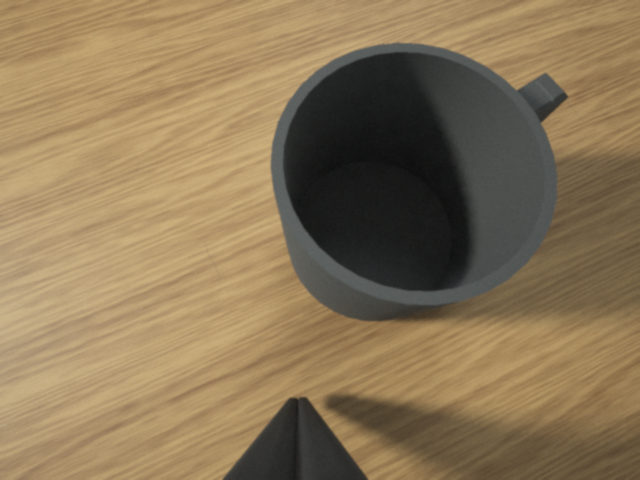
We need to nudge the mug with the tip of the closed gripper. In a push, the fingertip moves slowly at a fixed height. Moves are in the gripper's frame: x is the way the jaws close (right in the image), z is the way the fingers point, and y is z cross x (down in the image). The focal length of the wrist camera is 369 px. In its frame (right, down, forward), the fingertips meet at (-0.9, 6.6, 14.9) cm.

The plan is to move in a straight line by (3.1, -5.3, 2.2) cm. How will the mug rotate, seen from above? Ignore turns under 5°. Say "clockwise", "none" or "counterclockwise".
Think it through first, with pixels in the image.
The push goes from (298, 402) to (364, 261).
In the image, it goes mostly up.
The center of mass is at (395, 206). Projected to the push's height, it's at (384, 223).
The push's line passes through the center of mass.
Pushing up, through the center of mass, slides it with almost no turn.
Answer: none
